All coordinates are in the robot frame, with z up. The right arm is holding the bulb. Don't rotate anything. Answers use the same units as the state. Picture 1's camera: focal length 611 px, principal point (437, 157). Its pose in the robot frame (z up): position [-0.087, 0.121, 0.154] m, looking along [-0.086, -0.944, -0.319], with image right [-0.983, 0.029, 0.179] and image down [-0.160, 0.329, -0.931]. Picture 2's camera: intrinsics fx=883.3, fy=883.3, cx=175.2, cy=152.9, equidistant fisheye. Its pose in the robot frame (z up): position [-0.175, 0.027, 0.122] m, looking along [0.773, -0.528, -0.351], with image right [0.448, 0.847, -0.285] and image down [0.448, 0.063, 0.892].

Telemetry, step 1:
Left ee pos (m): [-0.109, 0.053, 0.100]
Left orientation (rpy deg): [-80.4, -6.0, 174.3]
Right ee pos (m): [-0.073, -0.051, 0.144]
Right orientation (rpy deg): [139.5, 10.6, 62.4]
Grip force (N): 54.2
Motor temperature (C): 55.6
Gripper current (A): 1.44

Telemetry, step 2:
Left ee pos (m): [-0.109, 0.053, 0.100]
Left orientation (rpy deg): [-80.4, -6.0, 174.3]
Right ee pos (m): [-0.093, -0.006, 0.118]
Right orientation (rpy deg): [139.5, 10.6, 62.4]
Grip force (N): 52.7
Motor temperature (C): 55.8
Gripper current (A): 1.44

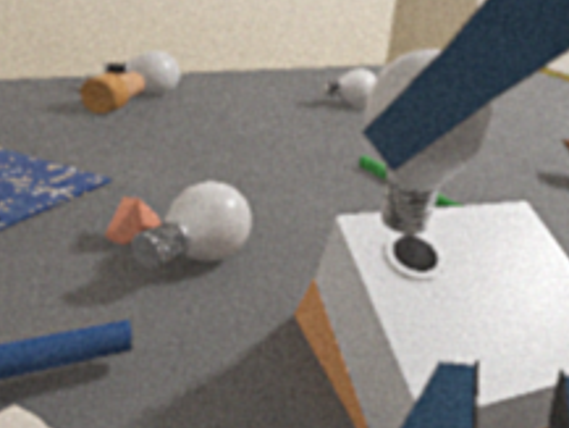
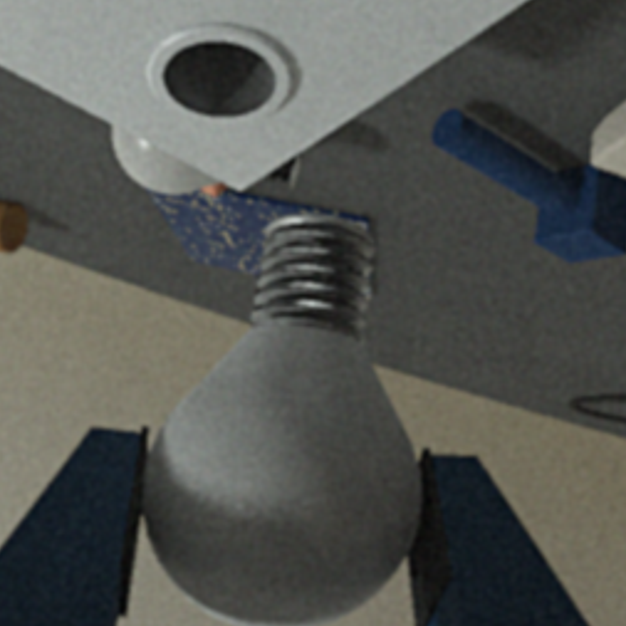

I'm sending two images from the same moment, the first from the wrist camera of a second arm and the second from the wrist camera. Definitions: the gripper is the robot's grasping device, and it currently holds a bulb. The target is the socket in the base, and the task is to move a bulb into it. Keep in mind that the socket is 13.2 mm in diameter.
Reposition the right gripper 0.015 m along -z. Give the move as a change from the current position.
[0.000, 0.000, -0.015]
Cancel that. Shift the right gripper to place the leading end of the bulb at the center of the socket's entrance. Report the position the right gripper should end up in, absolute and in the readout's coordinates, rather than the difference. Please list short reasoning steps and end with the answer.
Now at [-0.093, -0.006, 0.118]
Move by [-0.005, -0.015, -0.015]
x: -0.093 - 0.005 = -0.098
y: -0.006 - 0.015 = -0.021
z: 0.118 - 0.015 = 0.103
Final answer: [-0.098, -0.021, 0.103]
